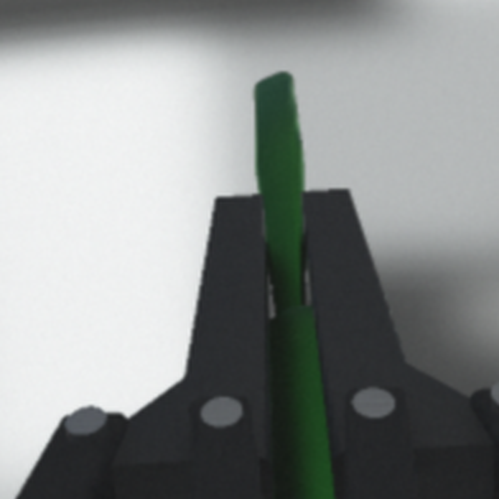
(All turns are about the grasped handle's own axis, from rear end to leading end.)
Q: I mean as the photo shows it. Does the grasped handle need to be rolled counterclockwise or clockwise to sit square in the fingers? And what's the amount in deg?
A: 18.8° clockwise
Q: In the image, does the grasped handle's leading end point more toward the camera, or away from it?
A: Away
